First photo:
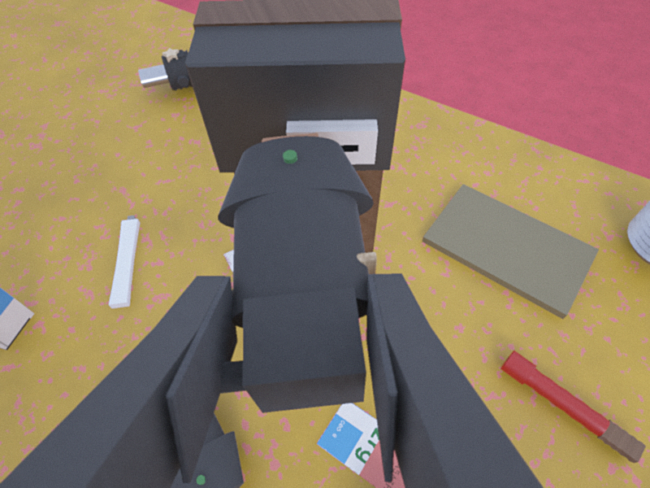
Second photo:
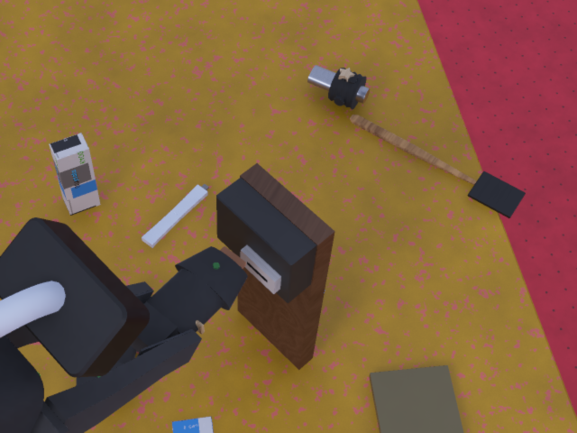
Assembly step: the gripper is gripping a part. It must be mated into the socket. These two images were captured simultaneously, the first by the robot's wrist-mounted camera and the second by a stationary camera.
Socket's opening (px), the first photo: [332, 148]
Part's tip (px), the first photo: [290, 138]
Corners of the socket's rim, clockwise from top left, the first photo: [305, 145], [358, 144], [358, 151], [306, 152]
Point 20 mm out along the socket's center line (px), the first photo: [332, 193]
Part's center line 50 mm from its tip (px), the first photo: [300, 275]
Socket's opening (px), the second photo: [257, 272]
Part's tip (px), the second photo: [235, 255]
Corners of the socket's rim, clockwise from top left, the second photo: [247, 261], [267, 280], [267, 283], [246, 264]
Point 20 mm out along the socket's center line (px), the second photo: [232, 291]
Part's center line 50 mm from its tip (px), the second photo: [177, 310]
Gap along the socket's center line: 6 mm
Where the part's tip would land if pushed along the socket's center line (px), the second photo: [242, 249]
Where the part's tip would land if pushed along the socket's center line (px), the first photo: [291, 126]

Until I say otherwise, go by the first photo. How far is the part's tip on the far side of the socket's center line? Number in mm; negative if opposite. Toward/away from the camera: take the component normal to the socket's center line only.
-9

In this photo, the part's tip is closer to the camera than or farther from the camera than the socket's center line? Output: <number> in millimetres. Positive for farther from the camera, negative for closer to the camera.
-9

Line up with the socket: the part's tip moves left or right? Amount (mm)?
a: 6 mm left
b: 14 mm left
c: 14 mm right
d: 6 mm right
c

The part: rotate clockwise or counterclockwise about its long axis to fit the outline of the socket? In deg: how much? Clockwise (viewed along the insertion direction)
Clockwise, 2°

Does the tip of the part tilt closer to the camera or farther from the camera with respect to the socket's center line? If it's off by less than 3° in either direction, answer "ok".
ok

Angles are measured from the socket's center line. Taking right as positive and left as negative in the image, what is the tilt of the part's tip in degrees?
-5°

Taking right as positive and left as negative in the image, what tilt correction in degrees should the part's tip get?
5°

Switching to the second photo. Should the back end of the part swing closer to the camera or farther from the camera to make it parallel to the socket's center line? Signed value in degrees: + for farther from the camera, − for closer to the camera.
1

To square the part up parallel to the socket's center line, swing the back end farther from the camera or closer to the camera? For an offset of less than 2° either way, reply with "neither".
neither
